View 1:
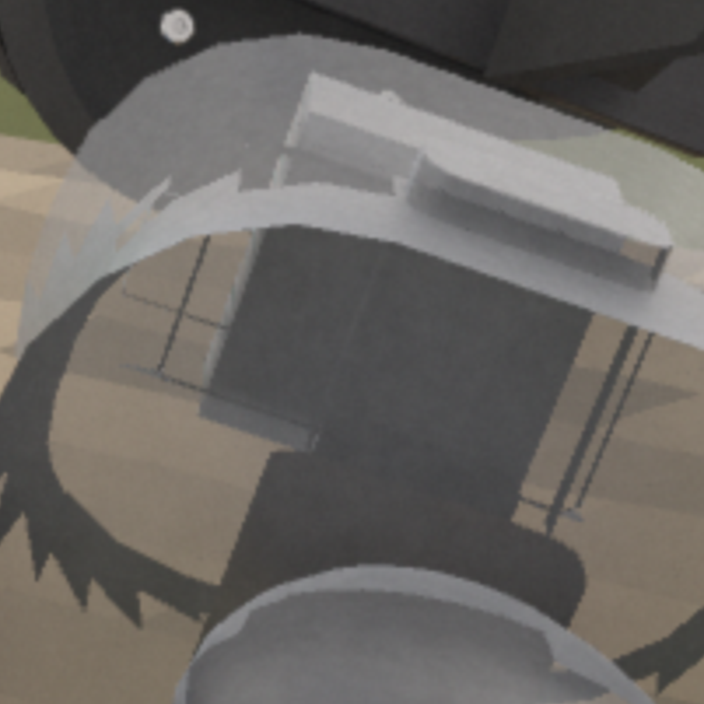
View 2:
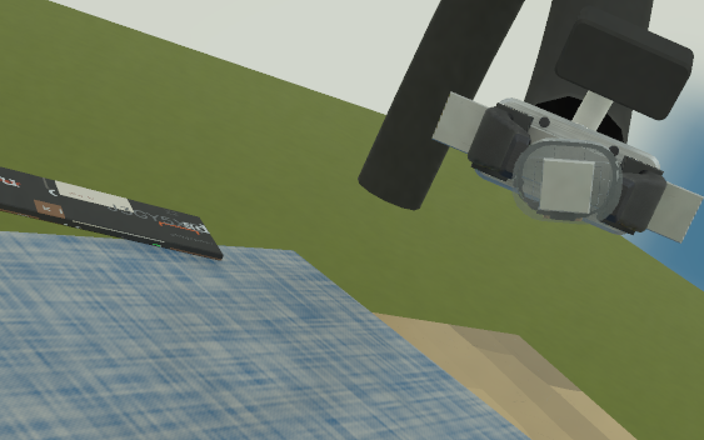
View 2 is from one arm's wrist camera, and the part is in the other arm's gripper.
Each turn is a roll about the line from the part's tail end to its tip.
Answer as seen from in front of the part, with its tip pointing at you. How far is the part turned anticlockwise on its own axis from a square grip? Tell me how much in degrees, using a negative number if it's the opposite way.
18.1

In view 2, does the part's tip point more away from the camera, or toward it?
toward
